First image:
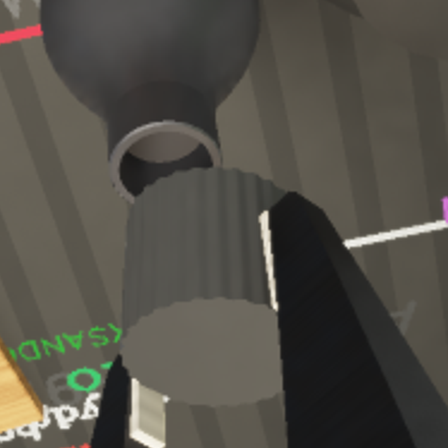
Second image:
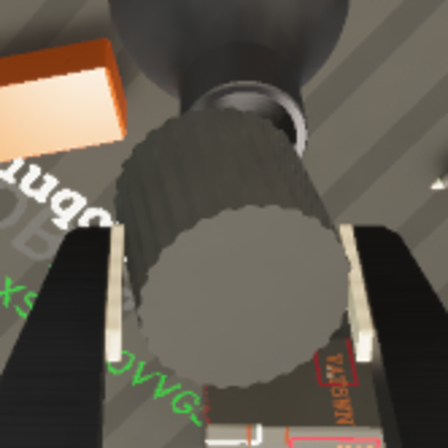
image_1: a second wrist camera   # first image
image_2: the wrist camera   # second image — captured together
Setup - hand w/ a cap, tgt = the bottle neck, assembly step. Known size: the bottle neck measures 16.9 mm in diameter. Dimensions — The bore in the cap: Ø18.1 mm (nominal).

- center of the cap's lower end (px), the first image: (212, 224)
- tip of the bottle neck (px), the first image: (166, 169)
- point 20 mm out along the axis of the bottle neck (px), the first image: (176, 271)
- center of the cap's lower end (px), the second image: (209, 190)
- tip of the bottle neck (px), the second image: (244, 137)
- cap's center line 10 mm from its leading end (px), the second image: (228, 244)
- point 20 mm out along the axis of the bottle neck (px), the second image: (255, 240)
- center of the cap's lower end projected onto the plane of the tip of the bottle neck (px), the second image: (205, 121)
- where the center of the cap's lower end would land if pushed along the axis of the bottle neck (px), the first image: (201, 154)
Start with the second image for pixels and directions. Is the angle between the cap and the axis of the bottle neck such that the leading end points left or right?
left
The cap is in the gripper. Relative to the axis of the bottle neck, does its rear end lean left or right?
right
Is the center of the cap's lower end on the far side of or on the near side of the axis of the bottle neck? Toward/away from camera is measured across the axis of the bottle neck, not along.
near side
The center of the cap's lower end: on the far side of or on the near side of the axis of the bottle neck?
near side
